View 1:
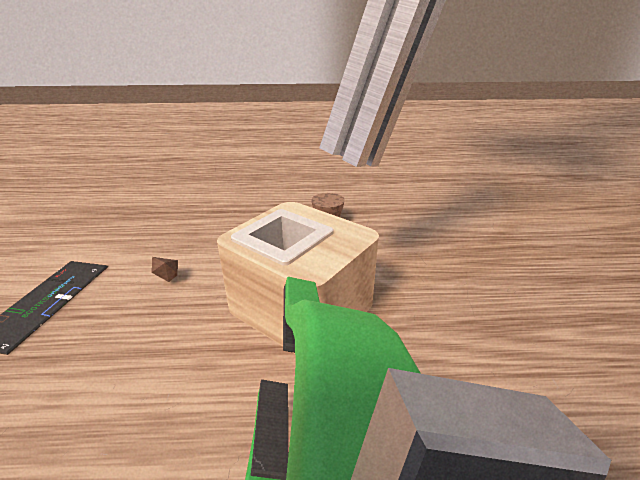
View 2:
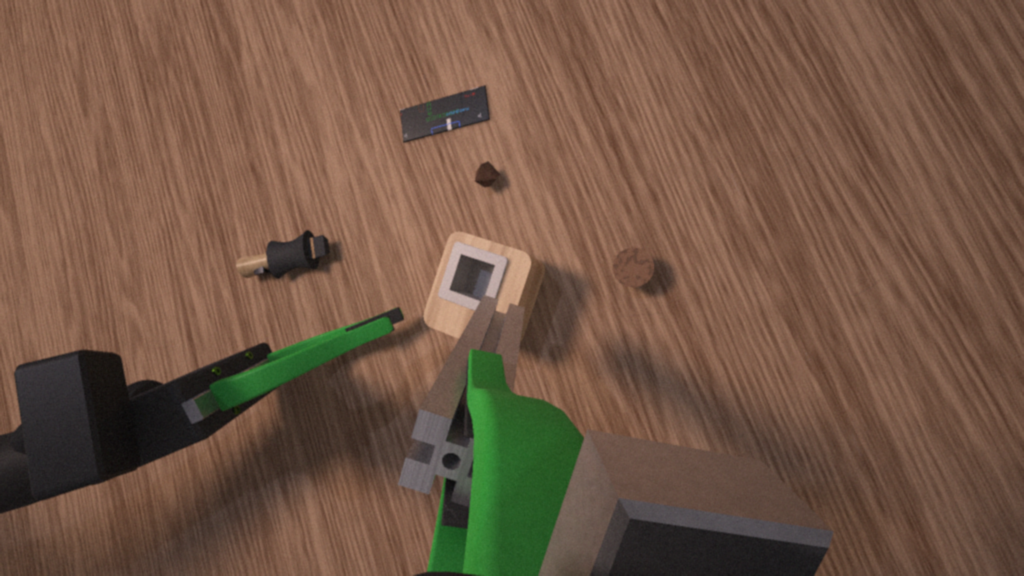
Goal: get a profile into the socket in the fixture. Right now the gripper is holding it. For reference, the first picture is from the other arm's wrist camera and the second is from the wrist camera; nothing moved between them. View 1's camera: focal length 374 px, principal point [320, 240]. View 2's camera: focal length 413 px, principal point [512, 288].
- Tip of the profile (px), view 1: [349, 157]
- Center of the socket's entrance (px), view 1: [282, 232]
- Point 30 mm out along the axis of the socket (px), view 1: [278, 167]
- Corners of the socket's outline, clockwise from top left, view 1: [248, 234], [281, 215], [316, 229], [284, 250]
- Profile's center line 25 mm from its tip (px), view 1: [370, 99]
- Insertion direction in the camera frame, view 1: [0.00, 0.85, 0.53]
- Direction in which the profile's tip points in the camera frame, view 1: [-0.32, 0.86, 0.41]
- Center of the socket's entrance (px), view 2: [471, 277]
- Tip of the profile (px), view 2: [498, 320]
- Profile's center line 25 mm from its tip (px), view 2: [492, 338]
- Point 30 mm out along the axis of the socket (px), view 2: [449, 273]
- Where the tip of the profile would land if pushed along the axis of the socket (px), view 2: [514, 319]
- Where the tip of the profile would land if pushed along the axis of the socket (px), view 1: [347, 214]
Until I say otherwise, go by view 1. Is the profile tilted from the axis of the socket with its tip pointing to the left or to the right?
Left
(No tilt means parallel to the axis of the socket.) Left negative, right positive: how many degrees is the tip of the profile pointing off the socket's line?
-19°
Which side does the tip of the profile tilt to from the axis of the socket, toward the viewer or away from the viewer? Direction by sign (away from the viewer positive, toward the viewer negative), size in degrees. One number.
-6
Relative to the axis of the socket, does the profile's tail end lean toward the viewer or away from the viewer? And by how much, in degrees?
6° away
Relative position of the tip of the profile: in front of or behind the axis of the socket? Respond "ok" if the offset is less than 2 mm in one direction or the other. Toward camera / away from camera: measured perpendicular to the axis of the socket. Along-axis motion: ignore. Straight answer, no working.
Behind
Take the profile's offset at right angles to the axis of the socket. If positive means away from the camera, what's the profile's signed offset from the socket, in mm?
+15.7 mm
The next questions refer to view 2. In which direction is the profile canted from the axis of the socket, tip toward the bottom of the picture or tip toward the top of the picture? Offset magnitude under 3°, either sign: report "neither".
Up
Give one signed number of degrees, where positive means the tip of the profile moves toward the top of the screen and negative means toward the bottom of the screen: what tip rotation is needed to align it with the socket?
-15
